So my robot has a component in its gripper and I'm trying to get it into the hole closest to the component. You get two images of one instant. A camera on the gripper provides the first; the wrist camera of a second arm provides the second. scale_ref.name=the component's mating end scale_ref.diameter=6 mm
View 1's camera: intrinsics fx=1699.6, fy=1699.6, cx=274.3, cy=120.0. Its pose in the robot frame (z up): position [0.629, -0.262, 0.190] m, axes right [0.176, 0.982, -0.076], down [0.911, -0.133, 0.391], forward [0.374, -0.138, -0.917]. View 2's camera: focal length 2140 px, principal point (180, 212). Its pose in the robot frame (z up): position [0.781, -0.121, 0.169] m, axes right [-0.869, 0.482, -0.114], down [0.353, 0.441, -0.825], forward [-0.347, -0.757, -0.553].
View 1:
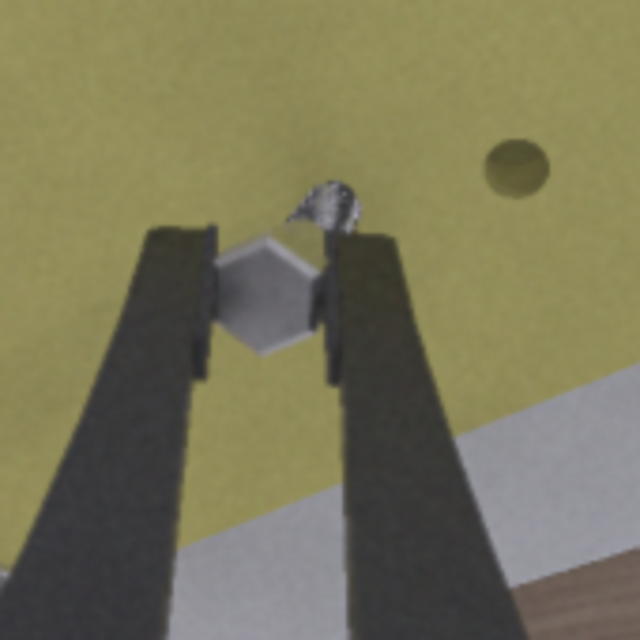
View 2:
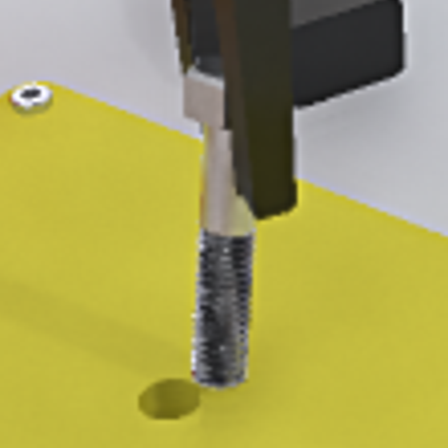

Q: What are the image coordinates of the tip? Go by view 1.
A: (333, 207)

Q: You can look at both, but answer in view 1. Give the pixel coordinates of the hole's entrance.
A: (333, 250)

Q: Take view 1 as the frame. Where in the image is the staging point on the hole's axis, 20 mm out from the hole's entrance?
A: (324, 346)

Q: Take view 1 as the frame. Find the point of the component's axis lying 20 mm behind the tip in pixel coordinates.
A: (296, 255)

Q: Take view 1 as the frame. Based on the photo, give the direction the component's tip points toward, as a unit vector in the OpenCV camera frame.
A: [0.21, -0.18, 0.96]

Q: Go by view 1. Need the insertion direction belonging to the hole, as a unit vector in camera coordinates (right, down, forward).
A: [0.08, -0.39, 0.92]

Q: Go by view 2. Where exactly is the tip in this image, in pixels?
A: (218, 378)

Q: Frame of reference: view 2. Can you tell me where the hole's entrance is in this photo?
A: (170, 399)

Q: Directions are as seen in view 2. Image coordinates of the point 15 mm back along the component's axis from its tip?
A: (226, 247)

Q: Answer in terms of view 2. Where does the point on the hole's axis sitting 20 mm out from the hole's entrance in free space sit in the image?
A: (146, 243)

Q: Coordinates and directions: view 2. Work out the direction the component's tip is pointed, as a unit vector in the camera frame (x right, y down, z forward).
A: [-0.05, 0.92, 0.38]

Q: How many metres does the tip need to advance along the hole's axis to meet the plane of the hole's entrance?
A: 0.0008 m

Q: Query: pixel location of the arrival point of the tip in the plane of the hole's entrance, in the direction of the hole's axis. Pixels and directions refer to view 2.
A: (219, 384)

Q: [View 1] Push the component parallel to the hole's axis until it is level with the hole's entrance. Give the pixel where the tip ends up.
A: (334, 203)

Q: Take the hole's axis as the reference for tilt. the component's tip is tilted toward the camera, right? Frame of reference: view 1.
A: no

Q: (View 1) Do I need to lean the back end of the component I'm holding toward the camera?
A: No.

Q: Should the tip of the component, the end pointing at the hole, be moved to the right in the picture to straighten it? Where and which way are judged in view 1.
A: No

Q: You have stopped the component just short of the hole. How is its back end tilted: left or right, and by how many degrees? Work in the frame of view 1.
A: Left, 9°

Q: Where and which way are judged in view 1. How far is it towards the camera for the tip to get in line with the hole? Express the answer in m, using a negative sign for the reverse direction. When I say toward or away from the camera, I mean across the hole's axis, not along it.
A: -0.0055

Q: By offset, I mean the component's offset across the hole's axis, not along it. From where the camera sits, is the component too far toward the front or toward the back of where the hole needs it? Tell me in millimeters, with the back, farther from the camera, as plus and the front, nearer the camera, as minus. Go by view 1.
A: -5.5 mm

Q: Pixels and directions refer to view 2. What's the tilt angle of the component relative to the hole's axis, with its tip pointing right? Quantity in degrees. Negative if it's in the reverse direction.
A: -10
